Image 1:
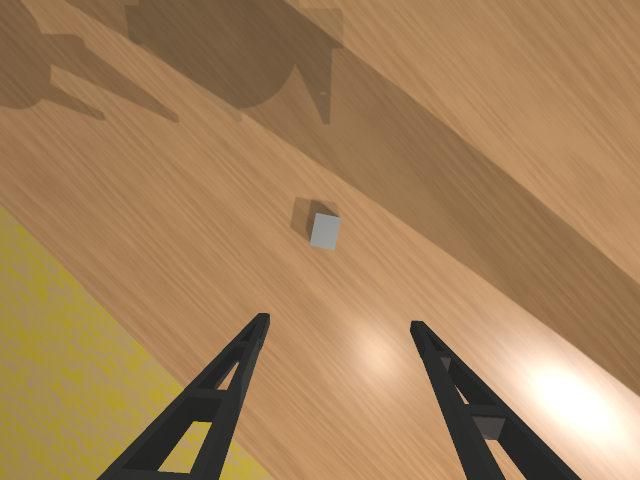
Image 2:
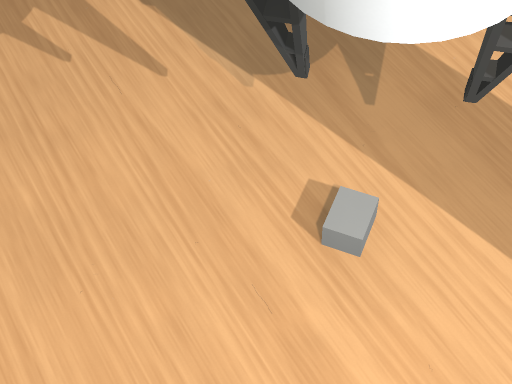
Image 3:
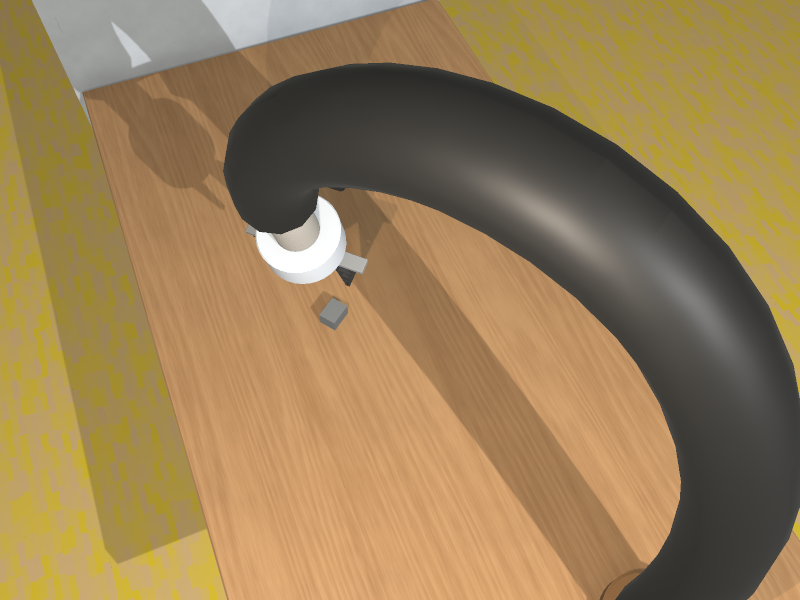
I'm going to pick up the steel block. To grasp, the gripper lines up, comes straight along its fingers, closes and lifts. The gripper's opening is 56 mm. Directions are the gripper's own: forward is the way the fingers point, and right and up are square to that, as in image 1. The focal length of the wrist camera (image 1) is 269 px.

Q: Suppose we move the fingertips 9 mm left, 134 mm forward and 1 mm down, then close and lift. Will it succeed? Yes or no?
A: Yes

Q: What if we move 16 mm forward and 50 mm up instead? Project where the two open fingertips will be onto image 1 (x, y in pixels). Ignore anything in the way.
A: [274, 187] and [418, 192]

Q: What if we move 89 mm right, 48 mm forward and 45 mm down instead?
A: [432, 338] and [524, 343]

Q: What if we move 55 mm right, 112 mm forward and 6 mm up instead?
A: [370, 226] and [443, 229]

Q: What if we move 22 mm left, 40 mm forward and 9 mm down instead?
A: [246, 284] and [347, 289]

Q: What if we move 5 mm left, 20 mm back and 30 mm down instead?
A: [247, 419] and [399, 428]

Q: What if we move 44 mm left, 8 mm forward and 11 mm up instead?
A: [168, 279] and [301, 286]

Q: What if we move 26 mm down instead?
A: [271, 368] and [401, 376]

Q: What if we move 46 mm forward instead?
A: [287, 268] and [388, 272]
